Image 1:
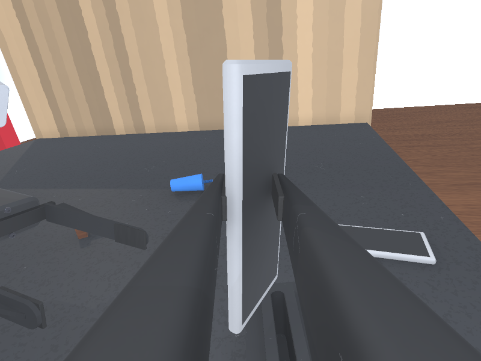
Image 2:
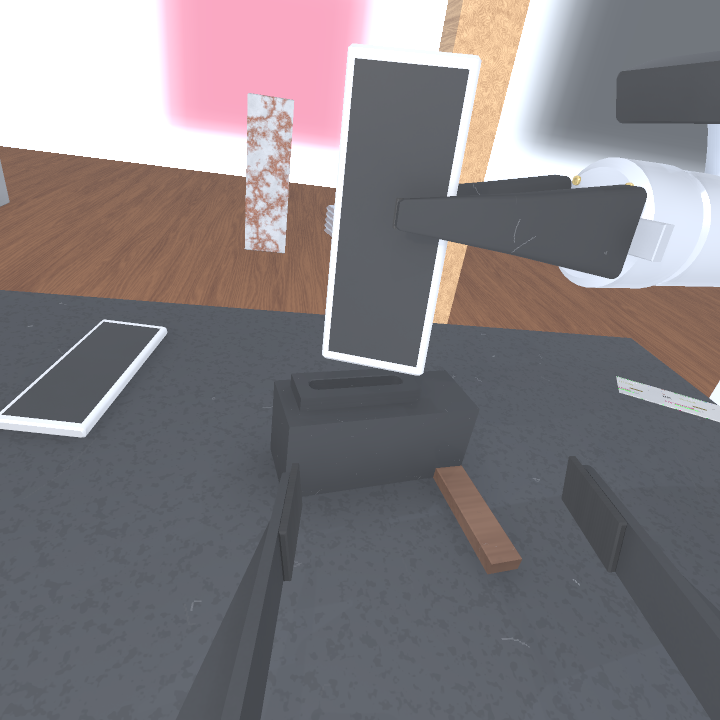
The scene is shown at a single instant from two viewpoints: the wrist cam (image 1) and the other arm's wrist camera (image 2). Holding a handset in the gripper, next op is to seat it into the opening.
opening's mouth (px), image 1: (282, 323)
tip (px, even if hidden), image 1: (255, 301)
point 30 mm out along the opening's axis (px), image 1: (280, 287)
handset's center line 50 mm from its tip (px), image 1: (257, 232)
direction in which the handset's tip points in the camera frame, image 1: [0.00, 0.92, 0.40]
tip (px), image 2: (371, 364)
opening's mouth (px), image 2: (357, 381)
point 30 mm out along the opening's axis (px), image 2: (365, 333)
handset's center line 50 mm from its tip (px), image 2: (384, 268)
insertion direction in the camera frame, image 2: [-0.14, 0.86, 0.50]
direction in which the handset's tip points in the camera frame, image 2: [-0.11, 0.90, 0.42]
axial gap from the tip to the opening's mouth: 0.0204 m
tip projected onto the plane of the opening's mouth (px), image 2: (366, 397)
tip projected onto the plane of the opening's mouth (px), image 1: (257, 324)
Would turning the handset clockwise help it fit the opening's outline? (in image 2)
No.
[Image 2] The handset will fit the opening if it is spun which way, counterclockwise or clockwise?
counterclockwise
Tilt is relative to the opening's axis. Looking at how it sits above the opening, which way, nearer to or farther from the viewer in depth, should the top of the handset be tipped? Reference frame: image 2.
Toward the viewer
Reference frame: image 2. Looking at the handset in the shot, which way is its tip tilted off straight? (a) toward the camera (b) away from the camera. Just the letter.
a
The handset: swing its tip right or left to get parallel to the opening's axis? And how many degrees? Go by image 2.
left, 2.1°
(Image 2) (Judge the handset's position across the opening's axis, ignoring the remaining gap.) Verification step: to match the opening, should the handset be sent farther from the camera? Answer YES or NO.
YES
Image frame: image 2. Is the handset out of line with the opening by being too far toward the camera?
Yes
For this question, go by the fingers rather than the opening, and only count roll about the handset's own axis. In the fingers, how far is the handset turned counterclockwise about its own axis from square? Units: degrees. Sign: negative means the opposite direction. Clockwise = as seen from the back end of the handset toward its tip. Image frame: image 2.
-31.4
